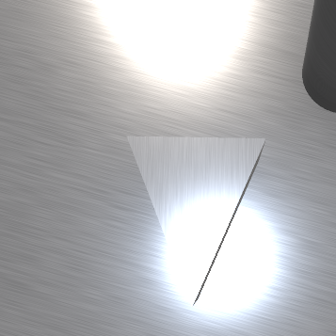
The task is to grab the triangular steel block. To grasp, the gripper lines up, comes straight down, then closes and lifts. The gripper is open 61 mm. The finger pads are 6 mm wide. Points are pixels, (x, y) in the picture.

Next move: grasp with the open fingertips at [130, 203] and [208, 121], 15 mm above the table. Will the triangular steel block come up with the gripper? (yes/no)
no
